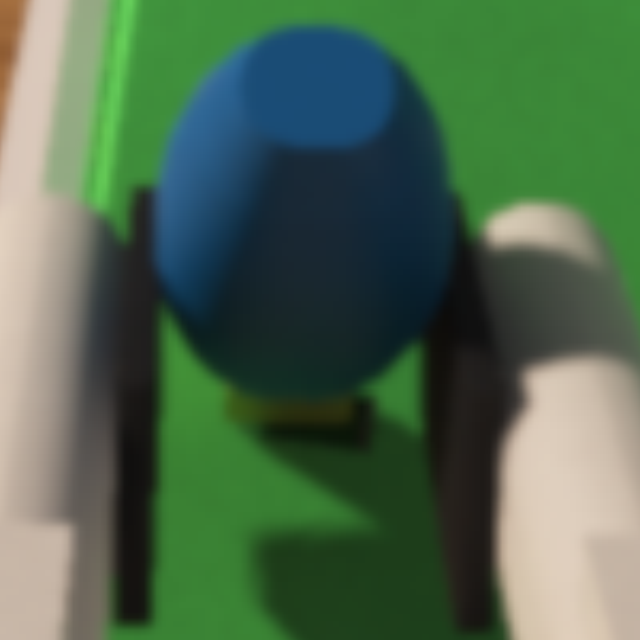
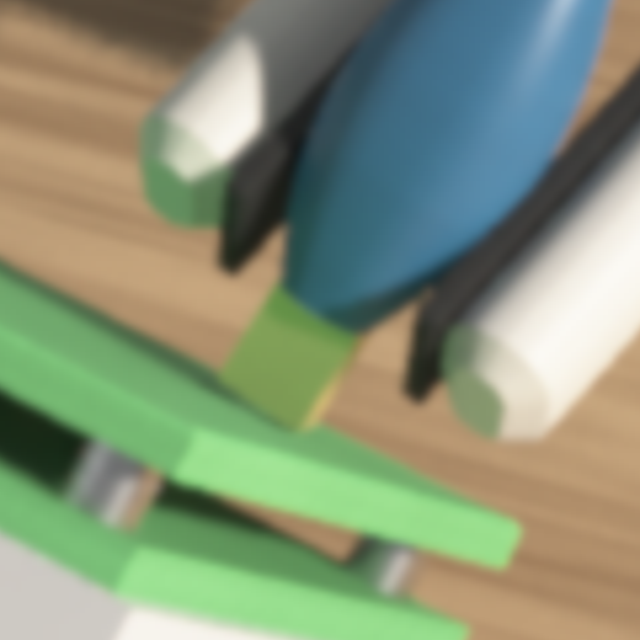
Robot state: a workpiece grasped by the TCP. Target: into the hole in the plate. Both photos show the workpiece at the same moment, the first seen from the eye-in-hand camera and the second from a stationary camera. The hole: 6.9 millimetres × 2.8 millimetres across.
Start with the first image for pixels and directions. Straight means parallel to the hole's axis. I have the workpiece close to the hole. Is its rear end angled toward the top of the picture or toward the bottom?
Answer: Top
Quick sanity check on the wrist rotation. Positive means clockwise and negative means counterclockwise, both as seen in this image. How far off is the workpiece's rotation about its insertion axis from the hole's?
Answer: -6°
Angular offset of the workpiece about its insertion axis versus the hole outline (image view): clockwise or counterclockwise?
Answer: counterclockwise
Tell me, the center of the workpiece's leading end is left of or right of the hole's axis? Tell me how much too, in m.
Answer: left, 0.0013 m
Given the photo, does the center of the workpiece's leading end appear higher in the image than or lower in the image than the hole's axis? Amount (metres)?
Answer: higher, 0.0006 m
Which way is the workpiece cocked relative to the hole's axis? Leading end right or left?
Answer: right
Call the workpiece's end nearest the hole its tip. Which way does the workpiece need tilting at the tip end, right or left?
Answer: Left
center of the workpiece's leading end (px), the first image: (286, 400)
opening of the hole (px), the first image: (308, 414)
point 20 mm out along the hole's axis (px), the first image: (382, 361)
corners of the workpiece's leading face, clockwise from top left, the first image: (225, 376), (349, 379), (349, 424), (224, 422)
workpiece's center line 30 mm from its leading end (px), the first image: (309, 170)
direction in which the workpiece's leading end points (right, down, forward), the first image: [-0.03, 0.44, 0.90]
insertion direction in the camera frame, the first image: [-0.17, 0.23, 0.96]
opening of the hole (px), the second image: (242, 406)
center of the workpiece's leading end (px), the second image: (263, 403)
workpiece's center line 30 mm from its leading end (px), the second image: (500, 28)
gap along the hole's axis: 0.0008 m
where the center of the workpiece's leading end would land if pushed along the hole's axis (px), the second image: (257, 414)
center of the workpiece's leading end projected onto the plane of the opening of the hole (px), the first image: (284, 402)
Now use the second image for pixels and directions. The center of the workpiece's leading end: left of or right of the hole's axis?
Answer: right
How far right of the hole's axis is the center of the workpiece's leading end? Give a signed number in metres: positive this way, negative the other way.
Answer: 0.0011
